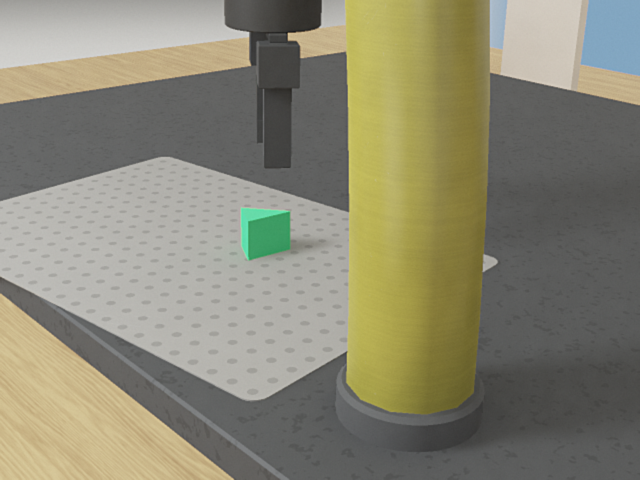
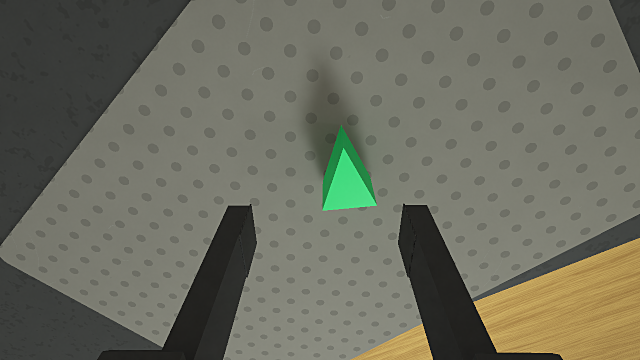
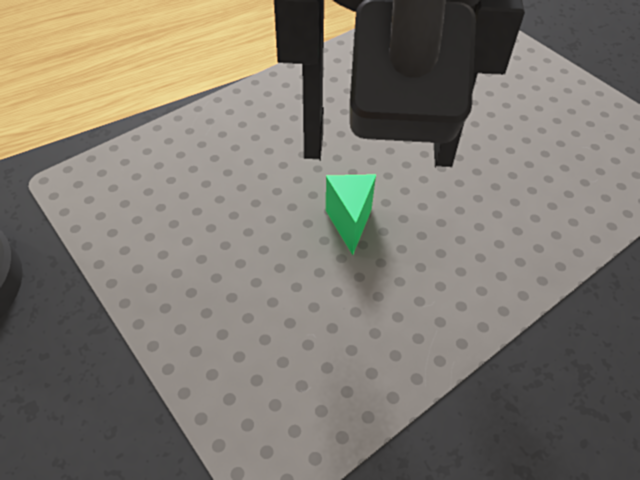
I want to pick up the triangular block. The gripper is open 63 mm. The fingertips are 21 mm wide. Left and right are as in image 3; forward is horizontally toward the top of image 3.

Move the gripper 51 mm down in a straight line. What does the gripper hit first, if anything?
Nothing
